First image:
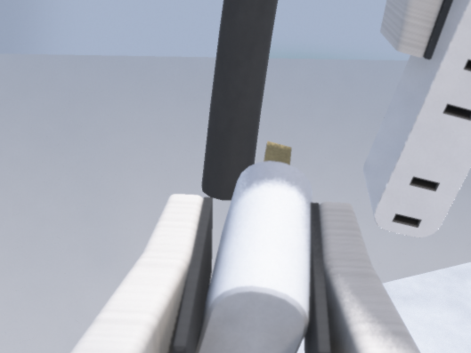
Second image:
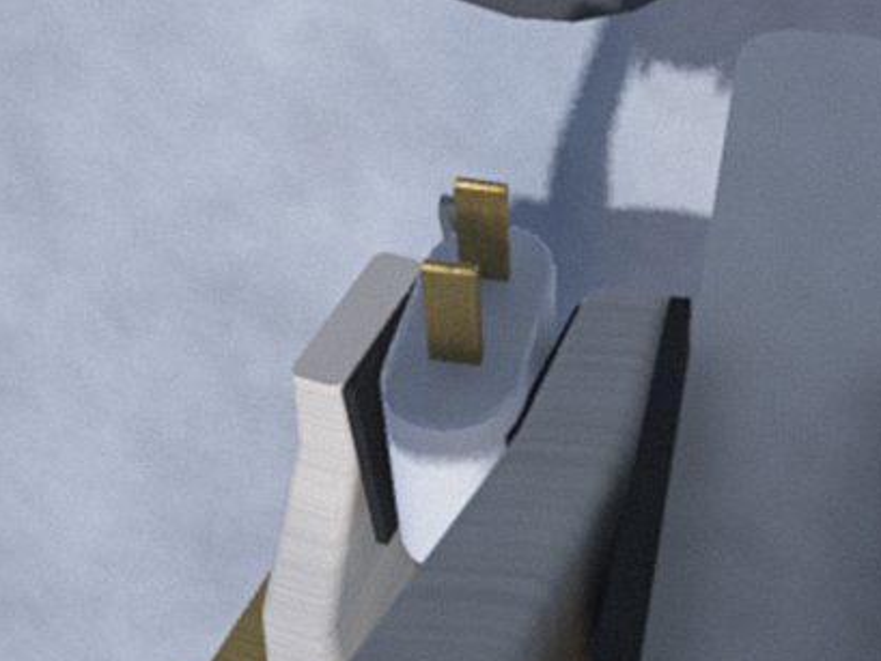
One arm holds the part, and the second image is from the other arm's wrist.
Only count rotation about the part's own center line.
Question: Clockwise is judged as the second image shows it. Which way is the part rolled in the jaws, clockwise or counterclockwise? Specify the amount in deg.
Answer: 12° counterclockwise

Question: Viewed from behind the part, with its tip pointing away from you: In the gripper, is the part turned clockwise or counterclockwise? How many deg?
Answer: 12° clockwise

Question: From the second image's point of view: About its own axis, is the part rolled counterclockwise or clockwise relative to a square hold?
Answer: Counterclockwise
